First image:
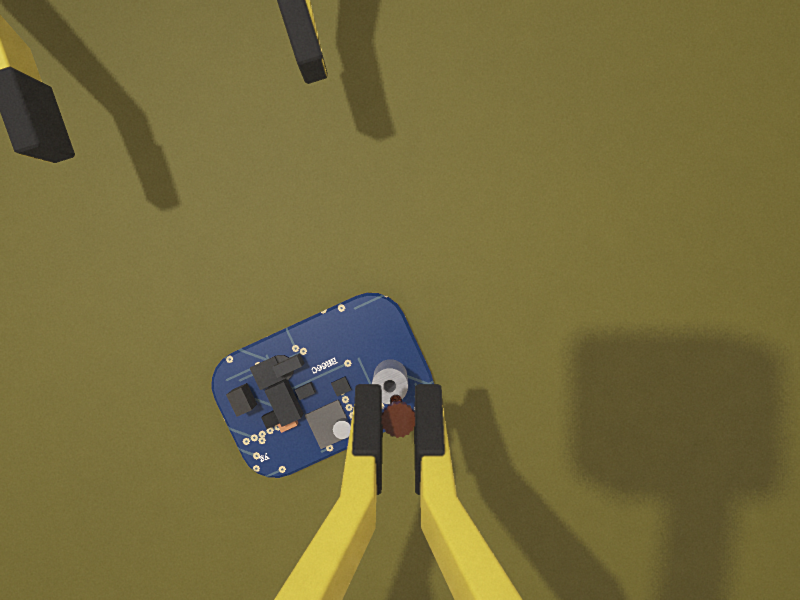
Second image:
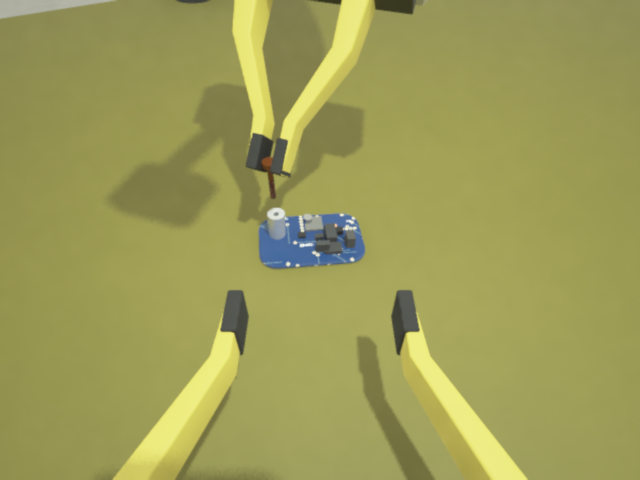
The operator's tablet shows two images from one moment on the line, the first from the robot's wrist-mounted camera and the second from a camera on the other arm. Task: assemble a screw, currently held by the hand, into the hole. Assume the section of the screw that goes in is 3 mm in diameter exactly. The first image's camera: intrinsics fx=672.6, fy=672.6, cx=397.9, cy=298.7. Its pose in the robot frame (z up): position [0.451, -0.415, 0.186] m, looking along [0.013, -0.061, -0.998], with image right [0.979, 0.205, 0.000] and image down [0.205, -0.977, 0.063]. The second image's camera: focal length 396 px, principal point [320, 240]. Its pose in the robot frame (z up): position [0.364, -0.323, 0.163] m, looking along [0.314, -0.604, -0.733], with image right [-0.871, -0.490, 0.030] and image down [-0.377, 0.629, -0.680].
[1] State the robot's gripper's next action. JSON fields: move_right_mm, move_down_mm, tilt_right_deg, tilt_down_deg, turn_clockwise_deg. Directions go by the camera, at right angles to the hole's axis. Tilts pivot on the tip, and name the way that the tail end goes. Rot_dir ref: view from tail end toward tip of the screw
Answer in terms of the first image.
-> {"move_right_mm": -1.6, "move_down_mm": -1.5, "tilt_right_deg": -2, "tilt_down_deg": 2, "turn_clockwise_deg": 0}

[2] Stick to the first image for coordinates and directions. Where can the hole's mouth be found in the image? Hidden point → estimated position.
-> [389, 386]

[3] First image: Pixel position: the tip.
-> [395, 400]

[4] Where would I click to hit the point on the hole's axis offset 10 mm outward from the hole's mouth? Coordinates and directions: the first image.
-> [389, 394]

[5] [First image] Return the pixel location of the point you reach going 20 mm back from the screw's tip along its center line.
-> [398, 417]

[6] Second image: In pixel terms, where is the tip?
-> [273, 197]

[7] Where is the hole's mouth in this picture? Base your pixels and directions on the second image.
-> [276, 213]

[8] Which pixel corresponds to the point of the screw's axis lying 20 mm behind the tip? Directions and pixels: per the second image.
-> [269, 166]

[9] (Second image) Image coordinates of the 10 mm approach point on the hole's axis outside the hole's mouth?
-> [275, 199]

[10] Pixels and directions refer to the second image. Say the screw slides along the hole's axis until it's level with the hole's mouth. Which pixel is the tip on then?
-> [274, 211]

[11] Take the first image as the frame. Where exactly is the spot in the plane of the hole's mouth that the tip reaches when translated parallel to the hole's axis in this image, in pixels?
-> [395, 392]
